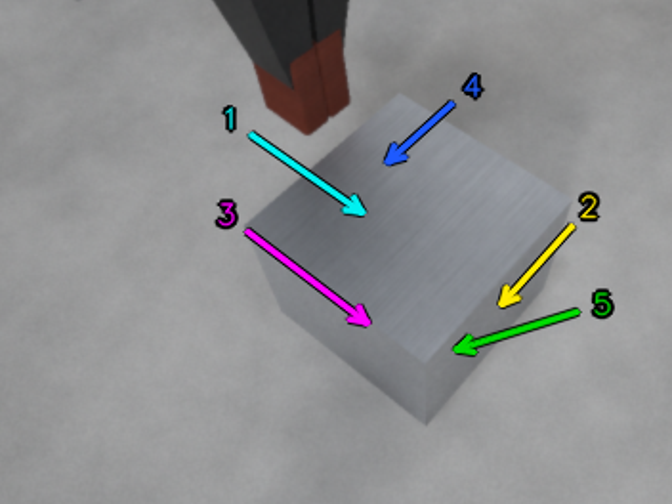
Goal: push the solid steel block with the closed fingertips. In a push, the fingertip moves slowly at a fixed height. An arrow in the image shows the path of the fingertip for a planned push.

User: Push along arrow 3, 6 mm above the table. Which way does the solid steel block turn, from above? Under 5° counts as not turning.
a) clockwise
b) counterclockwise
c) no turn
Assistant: b
